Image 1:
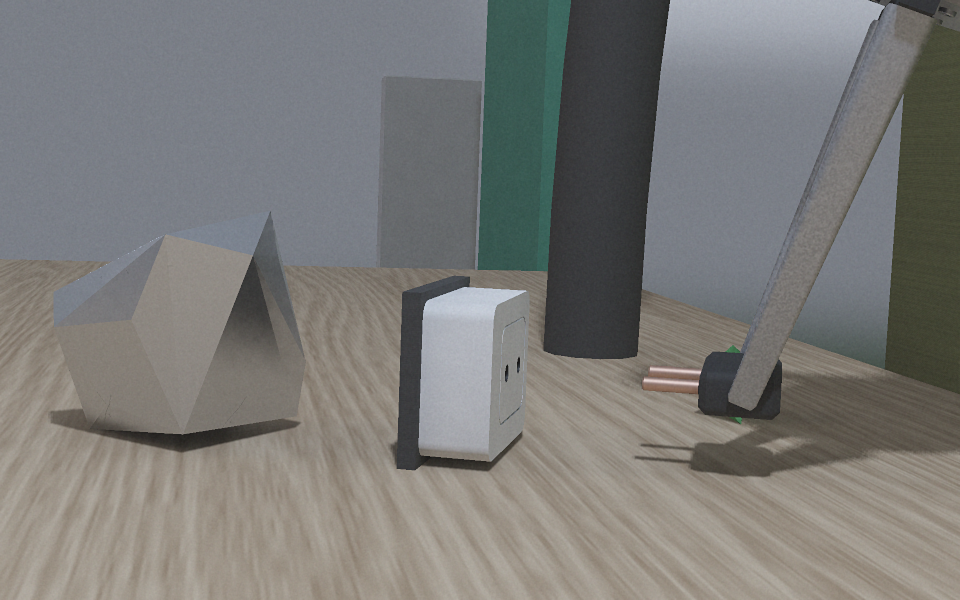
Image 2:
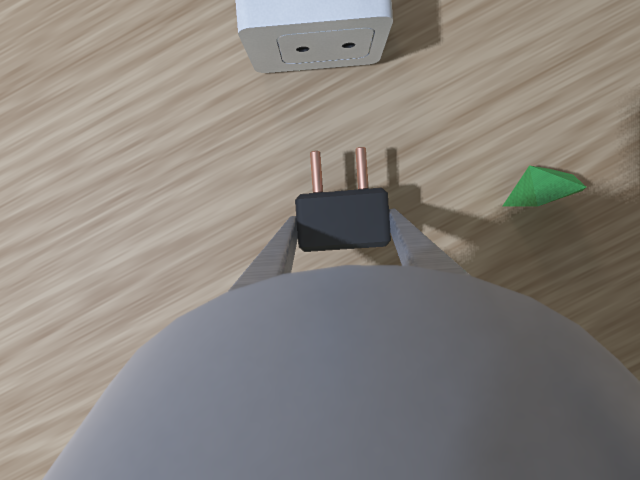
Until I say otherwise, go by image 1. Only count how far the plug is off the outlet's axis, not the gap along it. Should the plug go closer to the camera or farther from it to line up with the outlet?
Closer
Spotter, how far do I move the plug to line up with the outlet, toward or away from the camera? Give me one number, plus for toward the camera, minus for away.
+2.0 mm
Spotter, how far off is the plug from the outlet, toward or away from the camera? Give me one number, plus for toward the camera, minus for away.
-2.0 mm
